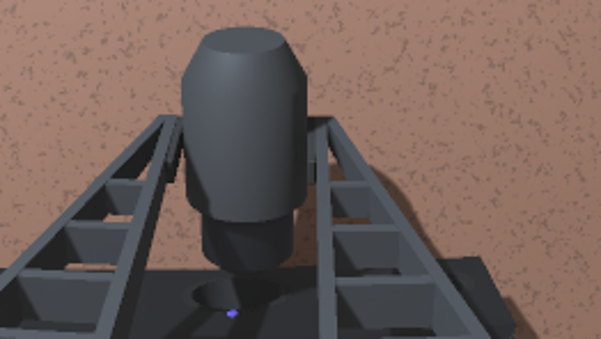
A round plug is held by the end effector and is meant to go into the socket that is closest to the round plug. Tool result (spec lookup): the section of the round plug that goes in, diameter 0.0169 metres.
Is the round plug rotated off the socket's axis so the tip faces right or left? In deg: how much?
left, 1.4°
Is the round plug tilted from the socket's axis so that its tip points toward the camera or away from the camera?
away
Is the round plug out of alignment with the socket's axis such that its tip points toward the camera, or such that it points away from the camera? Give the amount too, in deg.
away, 13.4°
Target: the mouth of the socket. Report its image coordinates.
x=237, y=293
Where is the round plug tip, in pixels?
x=248, y=259
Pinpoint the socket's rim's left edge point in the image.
x=191, y=295
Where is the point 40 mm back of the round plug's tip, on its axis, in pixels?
x=243, y=57
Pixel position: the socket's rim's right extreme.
x=283, y=290
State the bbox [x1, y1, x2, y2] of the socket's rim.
[191, 278, 283, 309]
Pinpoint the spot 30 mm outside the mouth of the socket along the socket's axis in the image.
x=228, y=137
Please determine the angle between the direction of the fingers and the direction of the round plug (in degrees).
90.0°
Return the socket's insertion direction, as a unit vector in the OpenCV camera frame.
[0.05, 1.00, -0.02]
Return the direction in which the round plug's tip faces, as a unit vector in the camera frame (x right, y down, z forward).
[0.01, 0.98, 0.22]
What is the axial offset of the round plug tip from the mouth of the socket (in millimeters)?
6.7 mm
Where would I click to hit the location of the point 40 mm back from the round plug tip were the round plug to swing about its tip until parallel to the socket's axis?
x=236, y=45
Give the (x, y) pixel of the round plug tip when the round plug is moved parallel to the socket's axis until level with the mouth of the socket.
x=250, y=292
